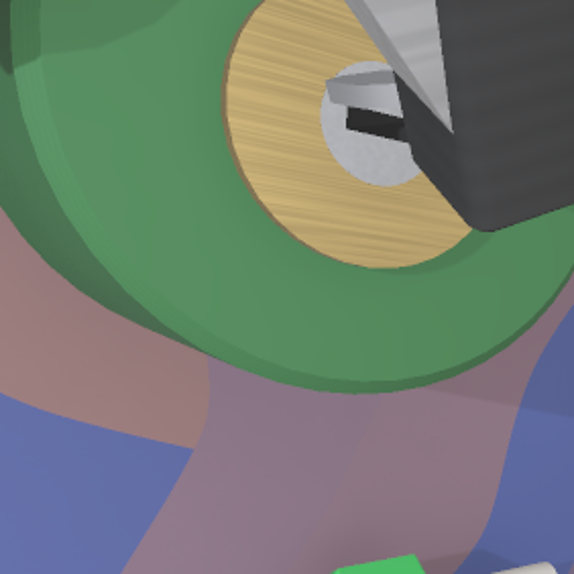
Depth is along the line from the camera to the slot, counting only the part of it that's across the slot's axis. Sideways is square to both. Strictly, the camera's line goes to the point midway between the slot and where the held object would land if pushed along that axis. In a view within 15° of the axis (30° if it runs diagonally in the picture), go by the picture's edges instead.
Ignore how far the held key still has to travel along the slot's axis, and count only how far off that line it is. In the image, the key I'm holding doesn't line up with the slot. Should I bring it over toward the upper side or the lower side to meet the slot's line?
lower
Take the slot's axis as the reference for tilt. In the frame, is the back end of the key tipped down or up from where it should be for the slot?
down
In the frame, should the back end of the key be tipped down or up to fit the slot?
up
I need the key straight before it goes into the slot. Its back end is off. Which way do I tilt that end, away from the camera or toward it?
Toward the camera.
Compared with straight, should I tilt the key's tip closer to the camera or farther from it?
Farther from the camera.
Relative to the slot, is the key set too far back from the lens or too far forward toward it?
Too far forward toward the lens, 7.6 mm.
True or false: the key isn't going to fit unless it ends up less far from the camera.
False
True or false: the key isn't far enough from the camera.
True
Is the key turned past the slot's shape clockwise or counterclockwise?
counterclockwise
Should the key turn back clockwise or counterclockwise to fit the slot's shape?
clockwise
